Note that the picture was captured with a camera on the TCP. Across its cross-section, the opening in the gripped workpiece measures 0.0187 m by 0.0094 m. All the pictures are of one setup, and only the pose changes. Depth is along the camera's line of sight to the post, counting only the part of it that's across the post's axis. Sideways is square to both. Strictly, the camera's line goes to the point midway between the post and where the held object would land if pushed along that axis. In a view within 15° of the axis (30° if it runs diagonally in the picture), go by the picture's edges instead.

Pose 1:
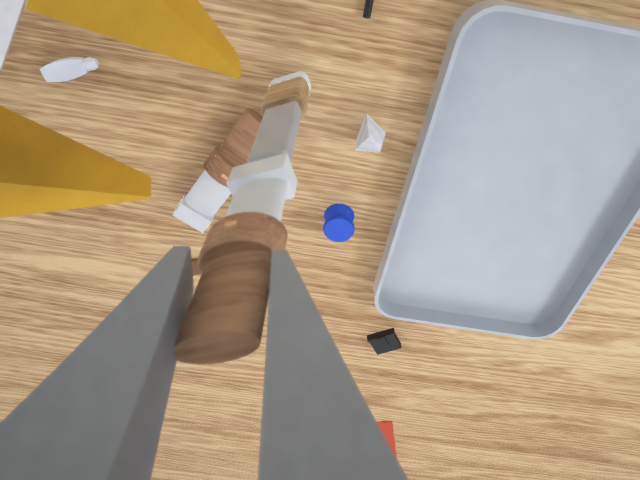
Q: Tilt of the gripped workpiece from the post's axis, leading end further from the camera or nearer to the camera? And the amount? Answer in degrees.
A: 0.2 degrees further
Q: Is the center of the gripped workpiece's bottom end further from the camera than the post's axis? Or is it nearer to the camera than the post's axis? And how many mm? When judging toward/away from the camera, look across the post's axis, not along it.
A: 0 mm
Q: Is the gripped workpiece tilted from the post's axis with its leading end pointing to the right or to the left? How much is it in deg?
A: 0.2 degrees right
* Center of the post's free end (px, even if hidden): (268, 164)

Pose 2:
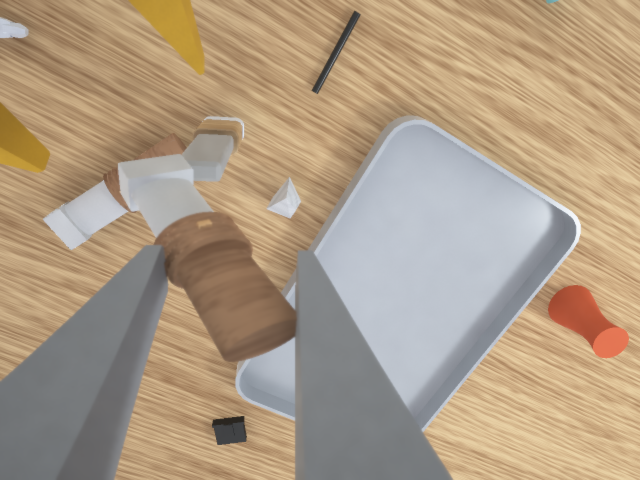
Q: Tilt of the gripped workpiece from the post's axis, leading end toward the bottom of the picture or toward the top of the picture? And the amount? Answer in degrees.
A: 16.7 degrees up
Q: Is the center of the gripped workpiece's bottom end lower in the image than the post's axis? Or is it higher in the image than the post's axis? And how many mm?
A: 2 mm higher
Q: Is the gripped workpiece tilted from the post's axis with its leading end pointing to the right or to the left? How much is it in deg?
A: 29.3 degrees left
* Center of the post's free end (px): (197, 172)

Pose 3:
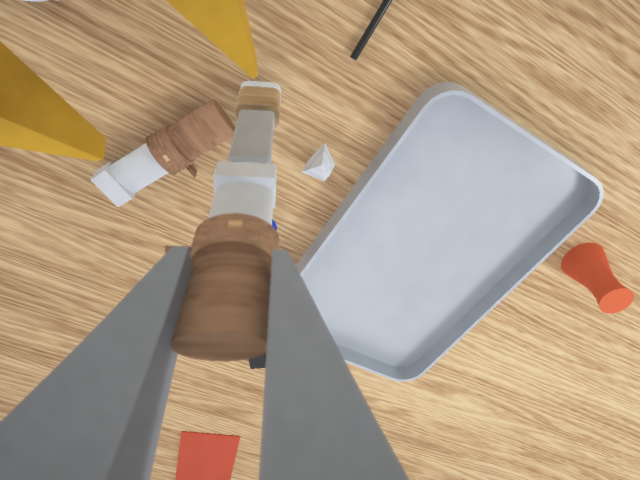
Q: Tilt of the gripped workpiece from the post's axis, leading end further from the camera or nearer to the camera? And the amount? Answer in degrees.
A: 0.0 degrees
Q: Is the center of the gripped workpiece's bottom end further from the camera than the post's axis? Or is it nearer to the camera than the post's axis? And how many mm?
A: 0 mm
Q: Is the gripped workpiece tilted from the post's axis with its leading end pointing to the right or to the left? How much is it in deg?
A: 0.0 degrees
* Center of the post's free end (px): (248, 167)

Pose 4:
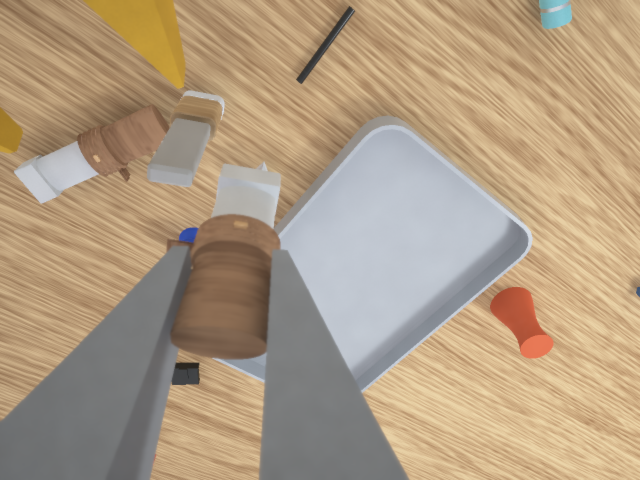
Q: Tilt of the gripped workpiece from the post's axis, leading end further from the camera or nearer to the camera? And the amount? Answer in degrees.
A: 0.1 degrees further
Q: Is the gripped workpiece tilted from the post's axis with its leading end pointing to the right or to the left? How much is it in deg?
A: 1.2 degrees right
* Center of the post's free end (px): (168, 177)

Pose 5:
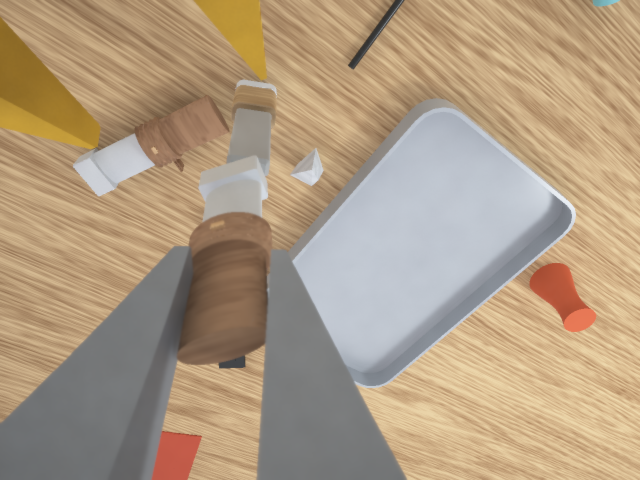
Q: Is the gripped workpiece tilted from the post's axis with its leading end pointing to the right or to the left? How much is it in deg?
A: 2.3 degrees left
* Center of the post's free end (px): (247, 167)

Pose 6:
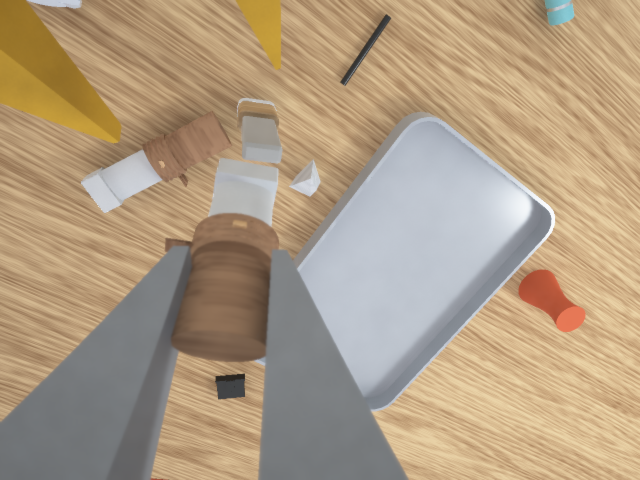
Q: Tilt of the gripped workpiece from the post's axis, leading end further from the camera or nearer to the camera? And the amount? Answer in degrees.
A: 8.4 degrees nearer
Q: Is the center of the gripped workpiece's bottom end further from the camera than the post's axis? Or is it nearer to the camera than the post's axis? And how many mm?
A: 2 mm further
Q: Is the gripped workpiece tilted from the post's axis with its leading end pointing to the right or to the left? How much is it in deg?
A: 5.7 degrees right
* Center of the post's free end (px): (262, 154)

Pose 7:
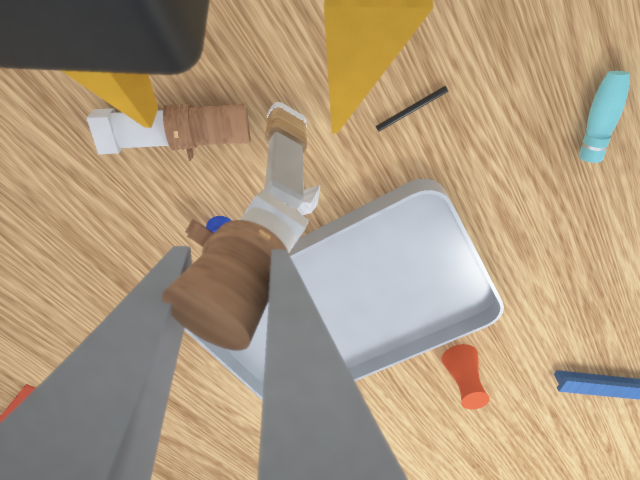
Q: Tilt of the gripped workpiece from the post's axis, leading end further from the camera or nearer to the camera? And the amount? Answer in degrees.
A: 16.3 degrees further
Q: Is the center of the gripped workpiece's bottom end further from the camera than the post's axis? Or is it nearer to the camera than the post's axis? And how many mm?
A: 1 mm nearer
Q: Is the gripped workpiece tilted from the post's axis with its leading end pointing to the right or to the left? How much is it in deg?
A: 10.0 degrees right
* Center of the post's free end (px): (284, 197)

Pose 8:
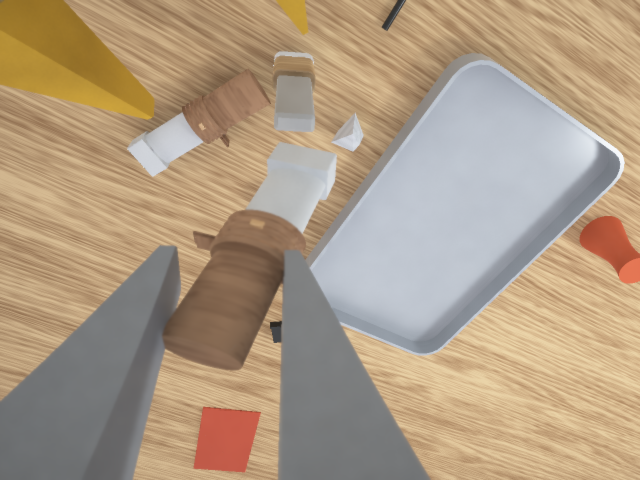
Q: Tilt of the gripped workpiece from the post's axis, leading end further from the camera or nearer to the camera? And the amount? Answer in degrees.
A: 8.6 degrees nearer
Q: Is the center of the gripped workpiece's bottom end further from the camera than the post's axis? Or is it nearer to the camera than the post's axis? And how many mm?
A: 3 mm further
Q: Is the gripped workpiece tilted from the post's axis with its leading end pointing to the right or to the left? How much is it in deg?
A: 20.0 degrees right
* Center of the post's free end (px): (294, 123)
